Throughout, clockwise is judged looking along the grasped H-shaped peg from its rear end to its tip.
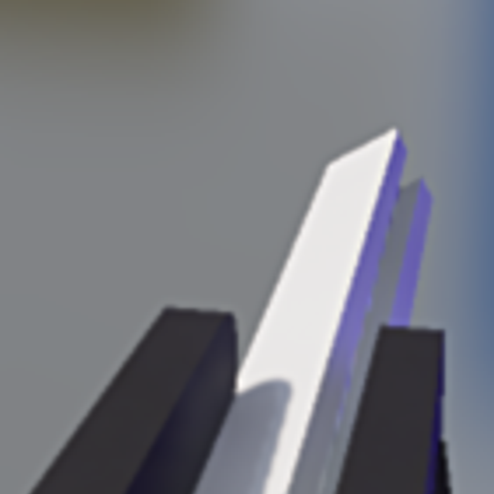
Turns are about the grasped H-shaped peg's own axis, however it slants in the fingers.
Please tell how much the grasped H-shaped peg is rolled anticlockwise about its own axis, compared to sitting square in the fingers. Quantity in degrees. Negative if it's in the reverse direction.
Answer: 31
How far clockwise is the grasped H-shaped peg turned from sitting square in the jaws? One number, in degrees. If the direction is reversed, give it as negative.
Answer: -31
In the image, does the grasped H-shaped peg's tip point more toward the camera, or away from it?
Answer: away
